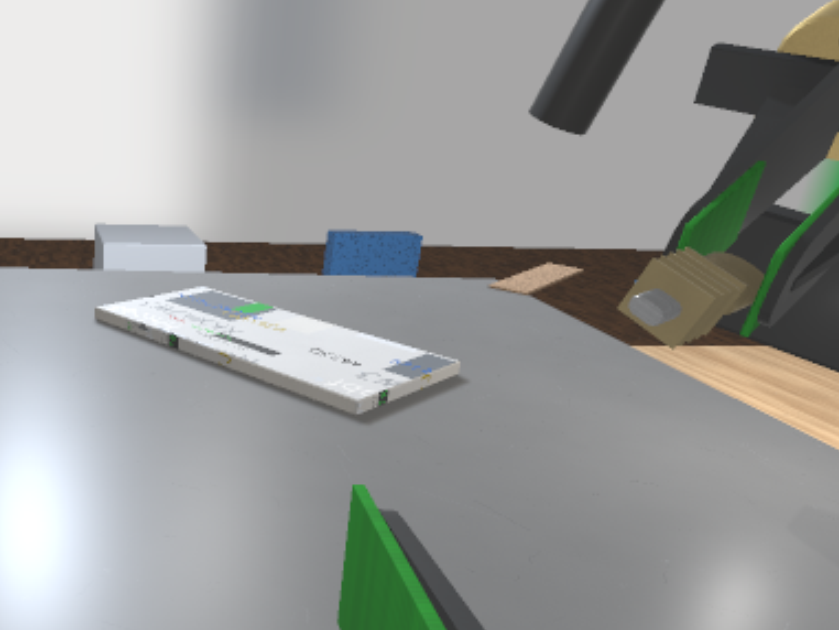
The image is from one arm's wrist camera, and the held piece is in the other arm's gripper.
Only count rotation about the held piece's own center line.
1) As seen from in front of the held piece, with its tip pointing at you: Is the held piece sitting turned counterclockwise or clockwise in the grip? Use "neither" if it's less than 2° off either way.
Clockwise

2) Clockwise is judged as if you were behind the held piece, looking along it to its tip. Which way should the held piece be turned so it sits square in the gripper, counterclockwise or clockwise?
Clockwise

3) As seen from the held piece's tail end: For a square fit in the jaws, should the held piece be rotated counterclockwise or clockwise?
Clockwise

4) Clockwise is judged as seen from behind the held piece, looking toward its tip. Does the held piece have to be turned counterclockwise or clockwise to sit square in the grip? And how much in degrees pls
Clockwise, 14.0°
